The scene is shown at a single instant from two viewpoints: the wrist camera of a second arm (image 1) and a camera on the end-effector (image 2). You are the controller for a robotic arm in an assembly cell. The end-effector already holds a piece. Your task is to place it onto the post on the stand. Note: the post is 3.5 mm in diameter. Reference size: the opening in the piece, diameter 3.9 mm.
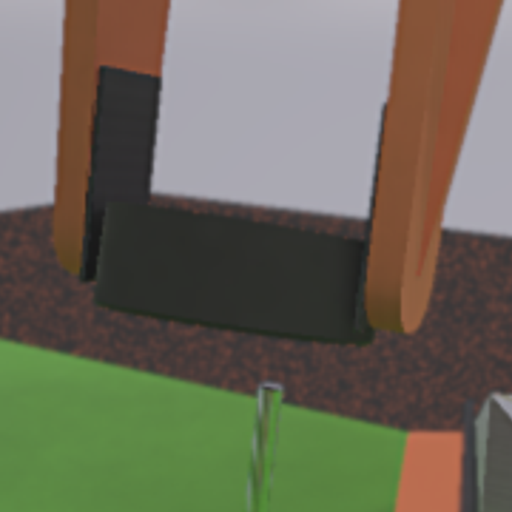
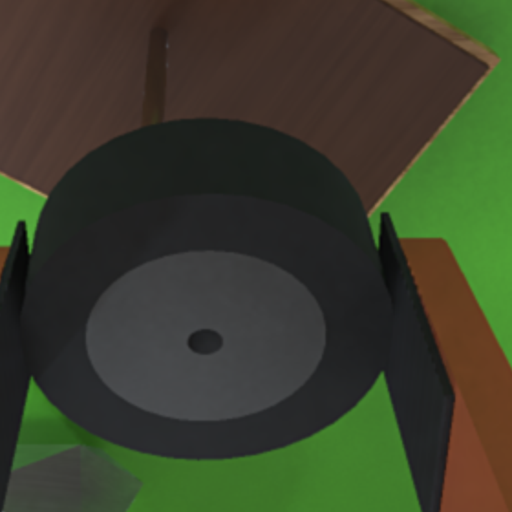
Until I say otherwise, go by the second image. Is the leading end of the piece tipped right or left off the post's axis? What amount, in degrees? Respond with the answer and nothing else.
1° left

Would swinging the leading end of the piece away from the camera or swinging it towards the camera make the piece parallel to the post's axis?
away

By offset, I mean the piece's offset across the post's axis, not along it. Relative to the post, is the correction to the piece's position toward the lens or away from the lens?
Toward the lens

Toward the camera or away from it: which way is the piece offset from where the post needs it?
Away

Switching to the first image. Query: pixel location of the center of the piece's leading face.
[236, 325]

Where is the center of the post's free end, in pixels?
[271, 385]

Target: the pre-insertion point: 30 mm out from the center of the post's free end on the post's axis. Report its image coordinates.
[296, 174]

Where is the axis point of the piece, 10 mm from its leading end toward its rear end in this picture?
[246, 256]

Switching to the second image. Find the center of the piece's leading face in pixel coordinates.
[200, 255]

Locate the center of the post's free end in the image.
[145, 216]

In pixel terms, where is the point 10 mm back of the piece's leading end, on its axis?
[203, 313]

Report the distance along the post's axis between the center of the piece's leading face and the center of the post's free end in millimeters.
7.4 mm

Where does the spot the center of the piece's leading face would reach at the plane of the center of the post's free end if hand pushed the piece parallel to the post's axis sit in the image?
[200, 222]

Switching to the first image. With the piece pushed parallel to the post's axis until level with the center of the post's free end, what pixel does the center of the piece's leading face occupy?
[230, 375]

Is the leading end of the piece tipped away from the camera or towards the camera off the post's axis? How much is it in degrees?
7° towards

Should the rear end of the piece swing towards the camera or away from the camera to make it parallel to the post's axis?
towards

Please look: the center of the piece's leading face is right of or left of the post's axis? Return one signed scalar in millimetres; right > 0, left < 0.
-5.9

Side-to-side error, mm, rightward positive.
-5.9 mm
